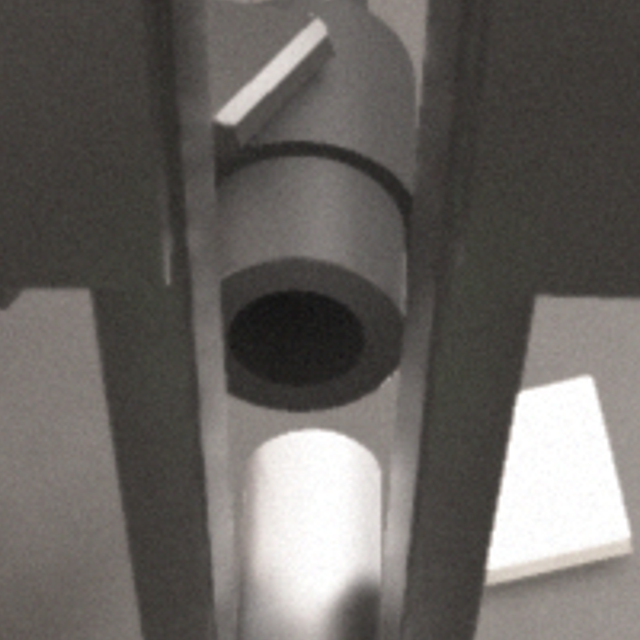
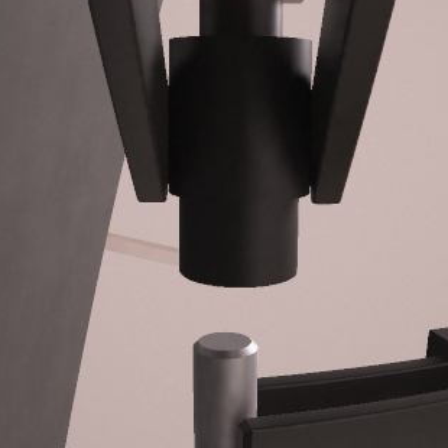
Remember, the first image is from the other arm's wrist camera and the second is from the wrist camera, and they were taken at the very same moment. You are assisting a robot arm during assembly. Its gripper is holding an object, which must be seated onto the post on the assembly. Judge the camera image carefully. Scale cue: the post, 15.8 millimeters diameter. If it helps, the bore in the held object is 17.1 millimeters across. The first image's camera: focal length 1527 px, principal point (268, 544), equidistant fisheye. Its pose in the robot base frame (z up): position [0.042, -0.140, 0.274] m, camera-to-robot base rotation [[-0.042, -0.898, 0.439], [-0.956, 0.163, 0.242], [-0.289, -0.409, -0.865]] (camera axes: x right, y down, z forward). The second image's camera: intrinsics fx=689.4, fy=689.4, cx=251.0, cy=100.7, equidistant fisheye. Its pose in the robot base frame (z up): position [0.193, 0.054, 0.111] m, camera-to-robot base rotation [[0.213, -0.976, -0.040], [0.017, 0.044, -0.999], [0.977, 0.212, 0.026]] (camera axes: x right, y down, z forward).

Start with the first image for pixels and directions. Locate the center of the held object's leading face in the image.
(296, 339)
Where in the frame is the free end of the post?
(313, 466)
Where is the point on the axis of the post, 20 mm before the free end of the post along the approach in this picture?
(316, 344)
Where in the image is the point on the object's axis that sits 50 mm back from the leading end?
(305, 99)
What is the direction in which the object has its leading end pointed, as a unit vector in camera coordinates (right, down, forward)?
[-0.04, 0.80, -0.60]
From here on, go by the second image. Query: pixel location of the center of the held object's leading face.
(238, 271)
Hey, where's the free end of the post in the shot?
(225, 341)
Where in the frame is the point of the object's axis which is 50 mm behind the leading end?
(240, 56)
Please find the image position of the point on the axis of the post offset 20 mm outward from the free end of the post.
(225, 262)
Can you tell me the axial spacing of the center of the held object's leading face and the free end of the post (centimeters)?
1.83 cm
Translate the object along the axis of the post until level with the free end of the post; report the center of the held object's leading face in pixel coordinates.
(237, 343)
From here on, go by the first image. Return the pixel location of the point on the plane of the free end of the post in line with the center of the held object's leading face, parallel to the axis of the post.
(292, 452)
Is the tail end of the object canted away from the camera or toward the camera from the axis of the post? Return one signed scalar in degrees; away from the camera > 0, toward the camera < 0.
0.0
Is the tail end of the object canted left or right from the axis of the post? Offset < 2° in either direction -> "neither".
neither
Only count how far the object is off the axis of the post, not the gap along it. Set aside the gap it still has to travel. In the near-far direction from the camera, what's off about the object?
It's too near the camera.
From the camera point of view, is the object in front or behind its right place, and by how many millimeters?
In front, 2.5 mm
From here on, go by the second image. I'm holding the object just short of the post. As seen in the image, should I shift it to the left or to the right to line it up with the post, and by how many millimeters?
To the left, 3.1 mm
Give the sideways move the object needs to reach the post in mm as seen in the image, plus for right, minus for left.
-3.1 mm
